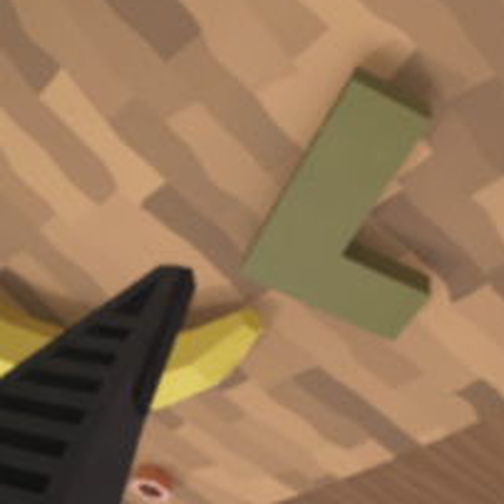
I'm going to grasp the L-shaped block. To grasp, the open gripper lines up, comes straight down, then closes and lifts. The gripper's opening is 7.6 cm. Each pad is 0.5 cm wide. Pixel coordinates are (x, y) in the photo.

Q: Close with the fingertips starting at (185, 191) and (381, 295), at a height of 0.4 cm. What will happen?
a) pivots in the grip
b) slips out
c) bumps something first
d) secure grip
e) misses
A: c
